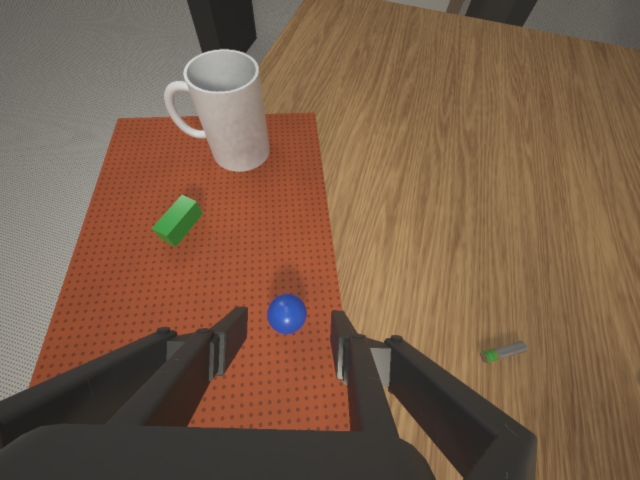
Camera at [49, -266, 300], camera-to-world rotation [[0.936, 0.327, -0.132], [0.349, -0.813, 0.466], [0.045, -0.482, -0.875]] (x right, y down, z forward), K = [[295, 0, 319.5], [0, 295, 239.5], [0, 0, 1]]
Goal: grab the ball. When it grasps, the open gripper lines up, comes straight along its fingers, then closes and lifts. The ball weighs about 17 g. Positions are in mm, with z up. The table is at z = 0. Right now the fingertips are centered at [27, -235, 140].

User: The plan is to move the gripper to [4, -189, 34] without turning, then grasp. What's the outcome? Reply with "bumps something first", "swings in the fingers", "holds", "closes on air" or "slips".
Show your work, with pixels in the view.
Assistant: Open fingertips: [267, 293] and [314, 295]
Their height above the table: 34 mm
Way in: clear.
The fingers overlap it by 8 mm from their tips.
They meet a corner or a slope.
That's too steep for friction to hold.
Answer: slips
